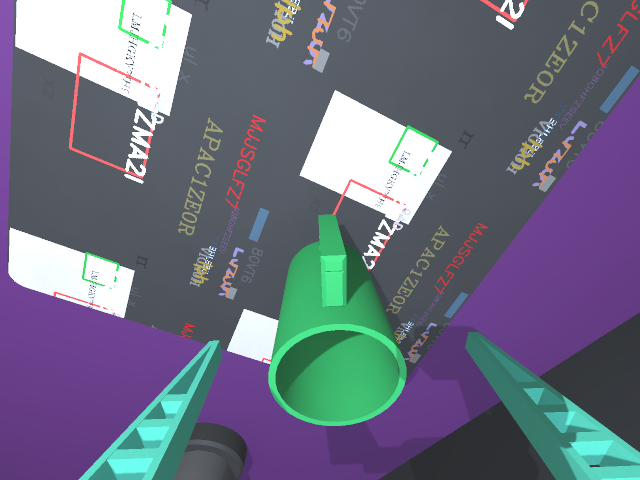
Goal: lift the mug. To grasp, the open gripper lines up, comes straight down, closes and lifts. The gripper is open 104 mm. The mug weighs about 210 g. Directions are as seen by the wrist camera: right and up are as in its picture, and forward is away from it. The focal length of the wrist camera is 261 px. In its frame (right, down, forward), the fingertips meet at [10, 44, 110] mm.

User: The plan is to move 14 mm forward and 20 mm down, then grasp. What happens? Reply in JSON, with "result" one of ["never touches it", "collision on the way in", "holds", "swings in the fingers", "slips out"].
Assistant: {"result": "never touches it"}

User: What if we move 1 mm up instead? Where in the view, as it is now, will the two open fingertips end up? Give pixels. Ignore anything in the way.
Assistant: [221, 346] and [466, 338]

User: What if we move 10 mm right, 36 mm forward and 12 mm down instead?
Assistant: [263, 342] and [448, 336]

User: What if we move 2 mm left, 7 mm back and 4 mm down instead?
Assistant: [208, 364] and [470, 355]

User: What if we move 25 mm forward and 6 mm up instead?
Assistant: [239, 315] and [439, 309]

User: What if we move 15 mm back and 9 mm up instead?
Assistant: [205, 339] and [489, 330]

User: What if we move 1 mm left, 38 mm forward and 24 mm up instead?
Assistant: [245, 278] and [428, 273]

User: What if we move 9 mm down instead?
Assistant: [221, 369] and [466, 360]
